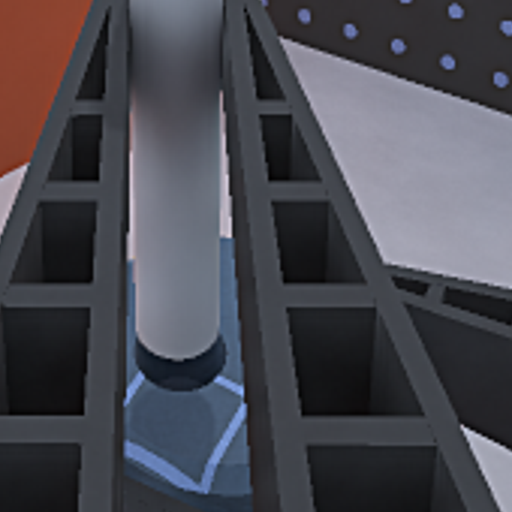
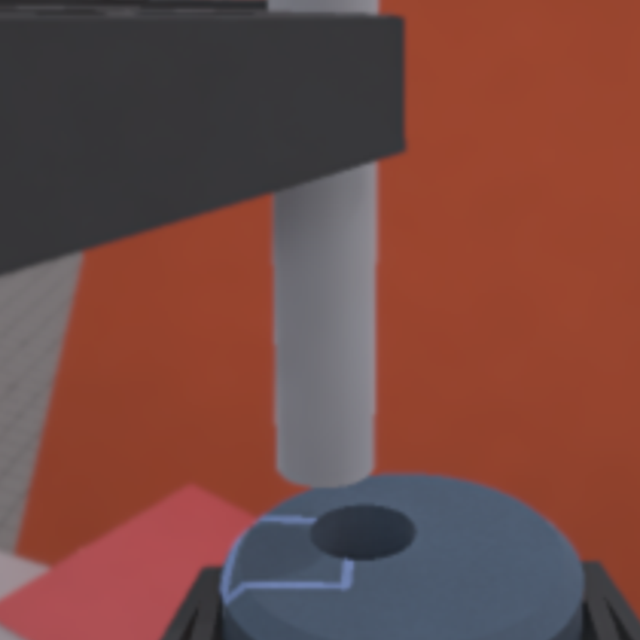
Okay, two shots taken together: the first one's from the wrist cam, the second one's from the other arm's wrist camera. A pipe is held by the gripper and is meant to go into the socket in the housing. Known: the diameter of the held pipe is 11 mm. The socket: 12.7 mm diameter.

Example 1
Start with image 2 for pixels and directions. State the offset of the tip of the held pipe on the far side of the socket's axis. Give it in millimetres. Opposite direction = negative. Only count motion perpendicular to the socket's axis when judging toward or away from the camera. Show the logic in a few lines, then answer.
Image 2: tip at (325, 464), socket at (362, 531)
Image 1: tip at (177, 324), socket at (180, 351)
Let g be the gap along the axis, d the offset away from image 2's camera, and s the offset to the right in image 2
s ≈ -4.1 mm
In image 2 it looks 7.6 mm out along the axis: 0.86 g + 0.51 d + 0.01 s = 7.6
In image 1 it looks -0.4 mm across the axis (right is positive): -0.91 d + 0.42 s = -0.4
Solving: g = 9.7 mm, d = -1.5 mm
Answer: -1.5
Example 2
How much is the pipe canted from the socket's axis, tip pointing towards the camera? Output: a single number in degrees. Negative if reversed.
1
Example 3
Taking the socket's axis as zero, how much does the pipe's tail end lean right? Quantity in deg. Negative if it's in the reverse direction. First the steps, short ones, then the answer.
Tip at (325, 464)
50 mm back along its center line: (323, 17)
If it were straight, that would be at (311, 18)
The difference has a component of 12.2 px right
At about 10.0 px/mm, that's 12.2 / 10.0 = 1.2 mm
Its tail end leans asin(1.2 / 50) = 1° that way, so its tip points left
Answer: 1
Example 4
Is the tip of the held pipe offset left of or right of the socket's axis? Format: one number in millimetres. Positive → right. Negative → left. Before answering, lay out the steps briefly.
Tip at (325, 464), socket at (362, 531)
Gap along the axis ≈ 9.7 mm
Pushed straight in, it lands at (327, 539)
Its miss has a component of 35.1 px left
Scale that way ≈ 8.53 px/mm
Offset = 35.1 / 8.53 = 4.1 mm
Answer: -4.1
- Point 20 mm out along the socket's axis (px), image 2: (359, 376)
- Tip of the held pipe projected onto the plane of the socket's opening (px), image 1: (177, 378)
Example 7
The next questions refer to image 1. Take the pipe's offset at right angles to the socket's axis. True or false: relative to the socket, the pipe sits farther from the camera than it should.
False
